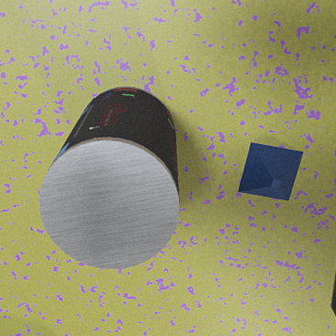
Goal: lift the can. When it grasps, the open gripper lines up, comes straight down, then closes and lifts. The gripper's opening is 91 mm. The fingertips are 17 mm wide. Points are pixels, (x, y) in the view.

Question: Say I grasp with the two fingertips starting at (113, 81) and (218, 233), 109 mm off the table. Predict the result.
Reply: It slips out as the fingers close.
